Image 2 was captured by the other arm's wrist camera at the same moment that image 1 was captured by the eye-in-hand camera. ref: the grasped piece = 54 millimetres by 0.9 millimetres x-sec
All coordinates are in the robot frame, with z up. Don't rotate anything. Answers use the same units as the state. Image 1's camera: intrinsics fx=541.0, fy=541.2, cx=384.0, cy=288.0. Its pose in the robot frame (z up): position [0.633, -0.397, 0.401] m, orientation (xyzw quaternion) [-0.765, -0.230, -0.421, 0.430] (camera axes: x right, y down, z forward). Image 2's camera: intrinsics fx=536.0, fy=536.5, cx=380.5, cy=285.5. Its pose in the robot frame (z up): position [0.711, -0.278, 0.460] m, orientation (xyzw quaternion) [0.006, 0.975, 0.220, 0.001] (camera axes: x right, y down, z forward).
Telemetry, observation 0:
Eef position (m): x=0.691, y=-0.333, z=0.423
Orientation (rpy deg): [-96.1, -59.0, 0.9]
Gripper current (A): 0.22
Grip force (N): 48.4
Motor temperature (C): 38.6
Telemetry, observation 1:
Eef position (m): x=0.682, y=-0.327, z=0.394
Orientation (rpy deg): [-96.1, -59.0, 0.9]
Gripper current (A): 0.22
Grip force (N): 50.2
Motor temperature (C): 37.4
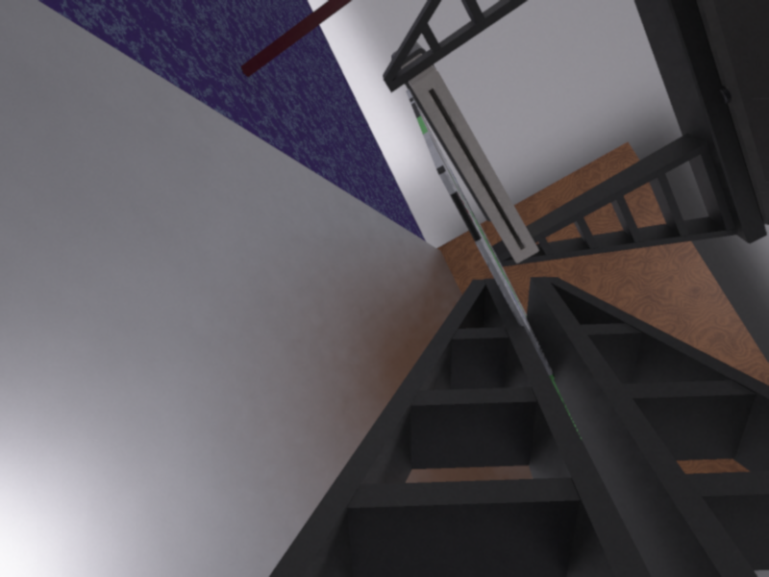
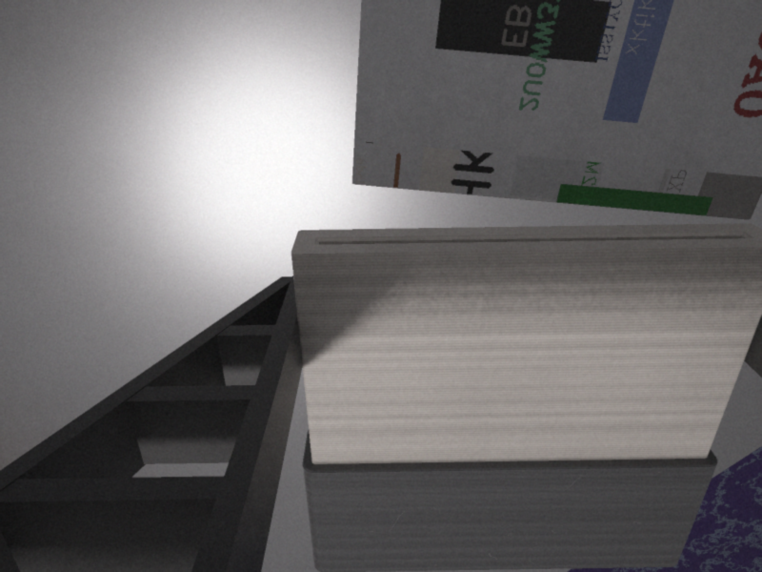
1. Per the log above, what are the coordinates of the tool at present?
x=0.682, y=-0.327, z=0.394
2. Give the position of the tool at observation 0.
x=0.691, y=-0.333, z=0.423
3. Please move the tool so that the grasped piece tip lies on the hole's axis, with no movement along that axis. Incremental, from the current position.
x=0.004, y=0.000, z=0.007
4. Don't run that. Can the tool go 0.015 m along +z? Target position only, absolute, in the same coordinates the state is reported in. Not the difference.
x=0.682, y=-0.327, z=0.409
